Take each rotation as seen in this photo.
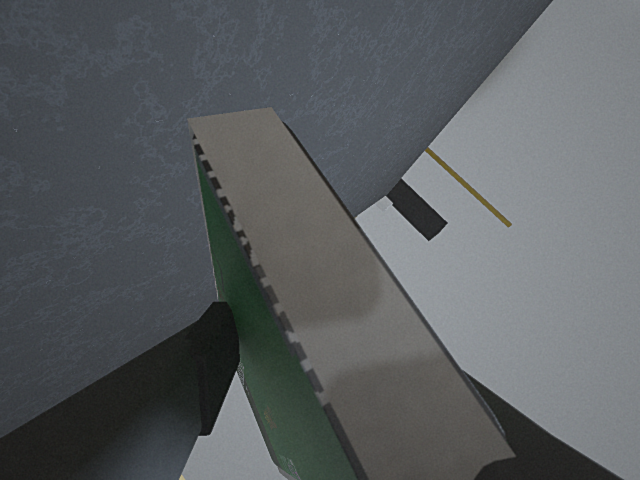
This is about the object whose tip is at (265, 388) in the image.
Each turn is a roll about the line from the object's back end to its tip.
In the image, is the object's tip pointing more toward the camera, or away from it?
Away
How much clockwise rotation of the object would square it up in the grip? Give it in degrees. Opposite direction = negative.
+29
